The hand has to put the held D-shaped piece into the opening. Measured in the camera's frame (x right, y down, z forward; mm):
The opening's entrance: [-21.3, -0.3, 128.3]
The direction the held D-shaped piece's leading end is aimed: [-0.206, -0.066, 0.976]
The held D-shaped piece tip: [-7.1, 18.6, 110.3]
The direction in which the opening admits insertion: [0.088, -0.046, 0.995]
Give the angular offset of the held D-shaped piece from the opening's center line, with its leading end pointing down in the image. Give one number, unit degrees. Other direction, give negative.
-1.2
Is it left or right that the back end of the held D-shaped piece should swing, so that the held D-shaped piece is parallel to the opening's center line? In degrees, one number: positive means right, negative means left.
-16.9
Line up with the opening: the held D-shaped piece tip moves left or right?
left
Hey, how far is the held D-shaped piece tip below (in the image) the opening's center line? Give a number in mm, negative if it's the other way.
18.0
